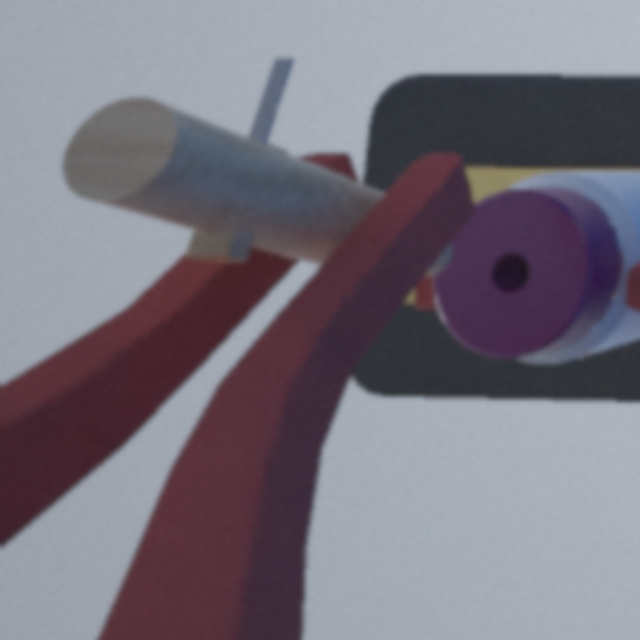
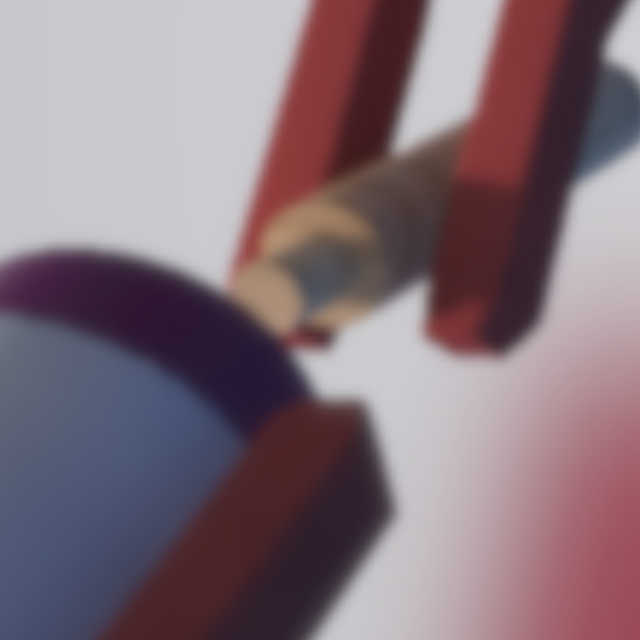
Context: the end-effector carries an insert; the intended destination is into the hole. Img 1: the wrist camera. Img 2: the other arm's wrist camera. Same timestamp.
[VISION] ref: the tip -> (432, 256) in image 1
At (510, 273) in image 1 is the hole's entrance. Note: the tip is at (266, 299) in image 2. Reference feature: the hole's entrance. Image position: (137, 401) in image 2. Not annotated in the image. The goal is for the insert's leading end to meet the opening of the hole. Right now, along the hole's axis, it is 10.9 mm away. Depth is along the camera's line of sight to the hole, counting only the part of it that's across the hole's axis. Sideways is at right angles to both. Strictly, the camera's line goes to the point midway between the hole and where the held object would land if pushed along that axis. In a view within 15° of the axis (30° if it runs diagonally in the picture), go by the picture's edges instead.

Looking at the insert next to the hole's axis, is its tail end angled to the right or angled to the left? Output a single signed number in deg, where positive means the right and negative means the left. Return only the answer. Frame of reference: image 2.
13

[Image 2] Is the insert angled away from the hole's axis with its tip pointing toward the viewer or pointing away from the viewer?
toward

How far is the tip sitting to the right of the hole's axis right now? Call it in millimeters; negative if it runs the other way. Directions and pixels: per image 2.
1.2

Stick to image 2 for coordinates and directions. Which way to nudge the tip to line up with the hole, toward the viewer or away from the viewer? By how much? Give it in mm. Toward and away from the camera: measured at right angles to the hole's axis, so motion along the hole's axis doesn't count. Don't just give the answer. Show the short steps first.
Image 2: tip at (266, 299), hole at (137, 401)
Image 1: tip at (432, 256), hole at (510, 273)
Let g be the gap along the axis, d the offset away from image 2's camera, and s the offset to the right in image 2
s ≈ 1.2 mm
In image 2 it looks 6.5 mm out along the axis: 0.73 g - 0.68 d + 0.01 s = 6.5
In image 1 it looks 5.8 mm out along the axis: 0.52 g + 0.49 d - 0.7 s = 5.8
Solving: g = 10.8 mm, d = 2.1 mm
So: toward, 2.1 mm

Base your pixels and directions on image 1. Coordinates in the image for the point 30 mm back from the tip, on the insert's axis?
(166, 164)

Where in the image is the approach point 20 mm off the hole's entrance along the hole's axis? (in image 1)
(359, 296)

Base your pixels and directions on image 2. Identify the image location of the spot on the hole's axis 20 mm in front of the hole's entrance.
(356, 152)

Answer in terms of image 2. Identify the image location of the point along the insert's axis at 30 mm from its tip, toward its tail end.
(572, 124)

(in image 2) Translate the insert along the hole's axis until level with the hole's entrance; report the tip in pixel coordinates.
(139, 447)

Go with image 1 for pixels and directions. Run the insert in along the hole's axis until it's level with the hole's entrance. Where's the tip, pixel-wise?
(507, 247)

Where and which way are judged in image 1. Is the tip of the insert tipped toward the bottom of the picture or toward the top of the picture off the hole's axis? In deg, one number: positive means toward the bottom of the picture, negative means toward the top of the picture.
14

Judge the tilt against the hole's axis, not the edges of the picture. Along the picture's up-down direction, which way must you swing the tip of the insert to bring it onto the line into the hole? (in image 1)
Upward
